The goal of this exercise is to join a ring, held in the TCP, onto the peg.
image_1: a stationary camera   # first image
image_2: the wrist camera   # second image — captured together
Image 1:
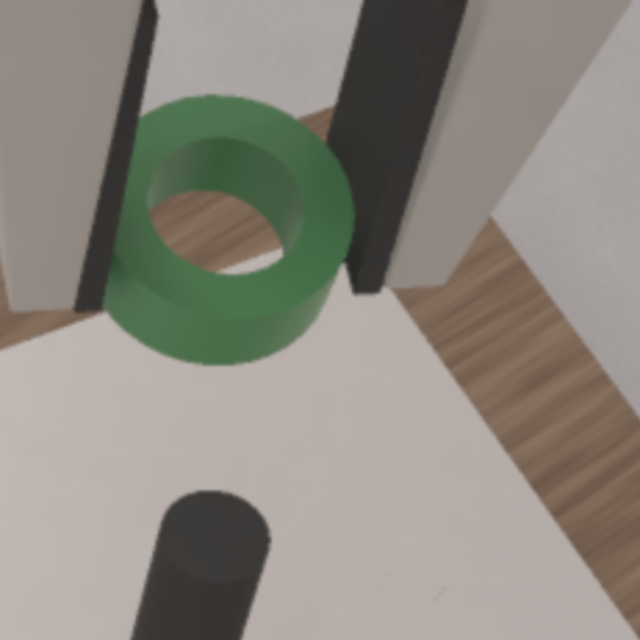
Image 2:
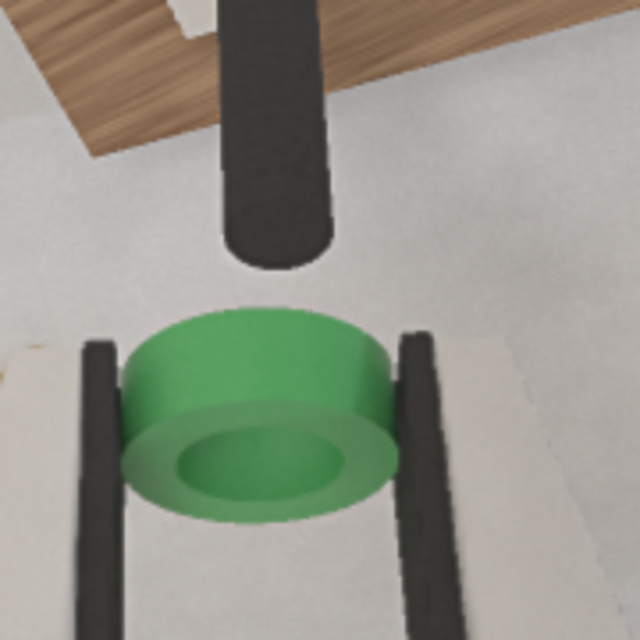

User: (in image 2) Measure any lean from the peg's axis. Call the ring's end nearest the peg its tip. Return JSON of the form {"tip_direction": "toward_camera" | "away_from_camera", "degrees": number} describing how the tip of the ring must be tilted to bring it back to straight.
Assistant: {"tip_direction": "away_from_camera", "degrees": 8}
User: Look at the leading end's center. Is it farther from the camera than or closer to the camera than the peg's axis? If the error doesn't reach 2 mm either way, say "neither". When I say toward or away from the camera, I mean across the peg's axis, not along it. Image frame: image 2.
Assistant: Closer
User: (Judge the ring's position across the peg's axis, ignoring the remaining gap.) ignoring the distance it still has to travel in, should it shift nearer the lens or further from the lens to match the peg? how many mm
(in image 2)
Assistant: further from the lens, 11.3 mm
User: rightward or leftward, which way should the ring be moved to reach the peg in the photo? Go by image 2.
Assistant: rightward
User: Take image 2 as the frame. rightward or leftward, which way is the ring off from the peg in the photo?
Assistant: leftward
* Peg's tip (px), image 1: [215, 535]
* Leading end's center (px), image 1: [208, 257]
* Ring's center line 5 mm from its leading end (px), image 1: [219, 224]
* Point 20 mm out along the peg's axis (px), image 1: [255, 394]
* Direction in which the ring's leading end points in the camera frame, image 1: [-0.06, 0.33, 0.94]
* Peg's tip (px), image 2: [278, 234]
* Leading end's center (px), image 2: [256, 375]
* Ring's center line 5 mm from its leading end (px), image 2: [258, 432]
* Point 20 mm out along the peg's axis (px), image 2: [287, 414]
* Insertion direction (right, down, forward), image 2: [-0.02, -0.82, 0.57]
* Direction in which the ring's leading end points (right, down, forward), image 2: [-0.02, -0.89, 0.45]
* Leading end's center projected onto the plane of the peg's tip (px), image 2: [247, 146]
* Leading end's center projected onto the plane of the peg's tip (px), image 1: [163, 435]
